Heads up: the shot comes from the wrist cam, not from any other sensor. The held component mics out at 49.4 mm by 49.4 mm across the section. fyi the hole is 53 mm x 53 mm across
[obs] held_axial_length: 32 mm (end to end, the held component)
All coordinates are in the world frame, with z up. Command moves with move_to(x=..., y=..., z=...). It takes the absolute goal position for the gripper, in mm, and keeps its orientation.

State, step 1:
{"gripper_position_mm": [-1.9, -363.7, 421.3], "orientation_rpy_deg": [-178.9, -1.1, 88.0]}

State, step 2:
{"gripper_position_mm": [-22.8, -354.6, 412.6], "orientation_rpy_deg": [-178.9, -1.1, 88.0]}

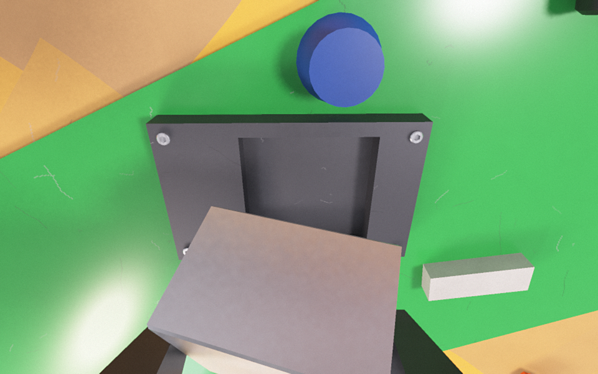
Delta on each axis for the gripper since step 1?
[-20.9, 9.1, -8.7]

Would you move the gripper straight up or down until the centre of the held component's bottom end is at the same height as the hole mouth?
move_to(x=-22.8, y=-354.6, z=374.7)
